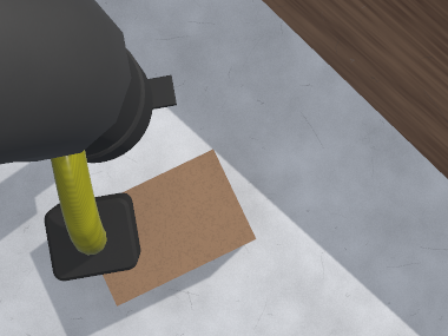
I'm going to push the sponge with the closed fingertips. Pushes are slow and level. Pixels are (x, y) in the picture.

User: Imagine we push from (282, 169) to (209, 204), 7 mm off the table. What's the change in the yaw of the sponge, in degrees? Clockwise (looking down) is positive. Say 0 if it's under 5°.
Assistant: 0
